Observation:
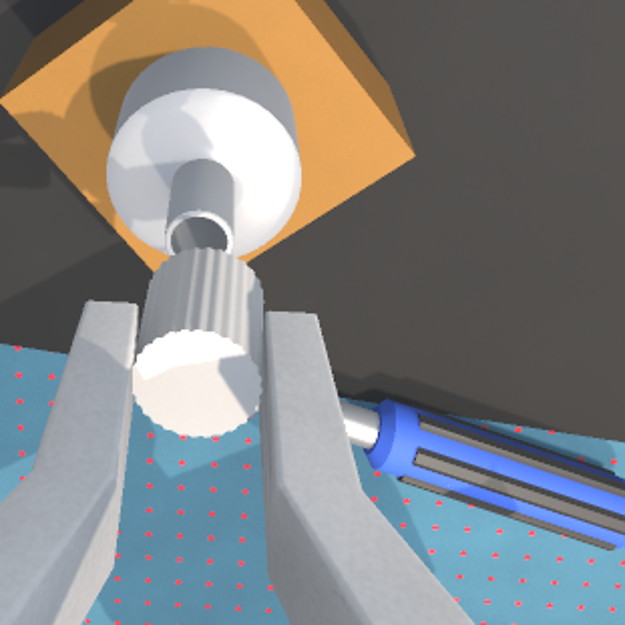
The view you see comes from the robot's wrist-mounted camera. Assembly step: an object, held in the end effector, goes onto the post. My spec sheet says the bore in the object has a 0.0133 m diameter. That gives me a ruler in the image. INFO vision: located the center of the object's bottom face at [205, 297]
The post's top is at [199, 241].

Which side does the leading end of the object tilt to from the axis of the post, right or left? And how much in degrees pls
2° right
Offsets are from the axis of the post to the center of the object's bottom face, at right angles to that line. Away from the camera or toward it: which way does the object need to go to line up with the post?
away
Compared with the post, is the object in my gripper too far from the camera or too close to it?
It's too close to the camera.
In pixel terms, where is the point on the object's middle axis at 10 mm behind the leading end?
[200, 341]
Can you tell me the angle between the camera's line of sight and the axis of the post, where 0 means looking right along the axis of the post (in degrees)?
34
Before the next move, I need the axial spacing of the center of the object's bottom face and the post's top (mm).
20.3
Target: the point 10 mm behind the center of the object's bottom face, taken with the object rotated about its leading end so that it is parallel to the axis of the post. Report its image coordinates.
[203, 341]
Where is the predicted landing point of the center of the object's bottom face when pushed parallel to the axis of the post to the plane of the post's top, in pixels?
[209, 223]
